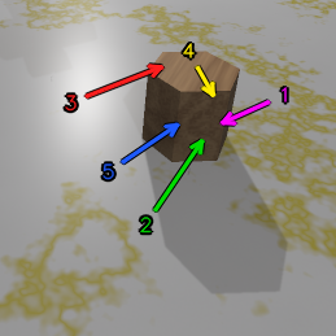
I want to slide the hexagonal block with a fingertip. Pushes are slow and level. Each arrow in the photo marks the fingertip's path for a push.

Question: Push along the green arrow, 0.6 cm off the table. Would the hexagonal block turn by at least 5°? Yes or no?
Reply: Yes

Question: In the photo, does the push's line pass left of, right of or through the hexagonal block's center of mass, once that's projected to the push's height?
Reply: Right of it

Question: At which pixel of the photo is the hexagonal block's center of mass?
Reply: [189, 104]

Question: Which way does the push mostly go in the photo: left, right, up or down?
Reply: up

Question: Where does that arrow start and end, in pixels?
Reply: From [155, 209] to [201, 141]
